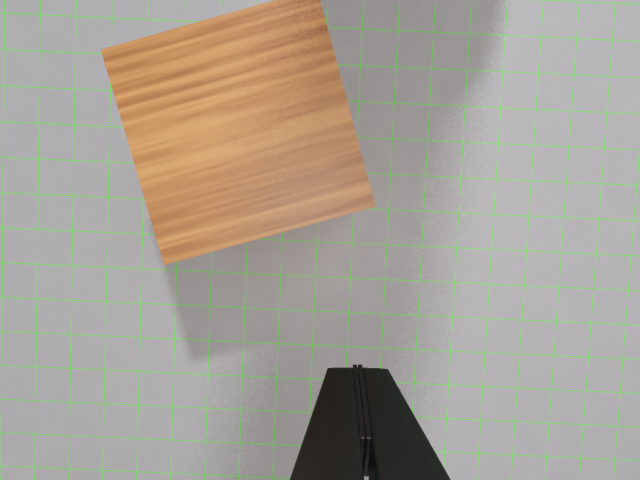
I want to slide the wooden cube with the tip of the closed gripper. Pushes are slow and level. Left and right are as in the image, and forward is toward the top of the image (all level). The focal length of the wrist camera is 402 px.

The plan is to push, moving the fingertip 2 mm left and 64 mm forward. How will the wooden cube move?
It slides, and turns counterclockwise by about 30° (seen from above).
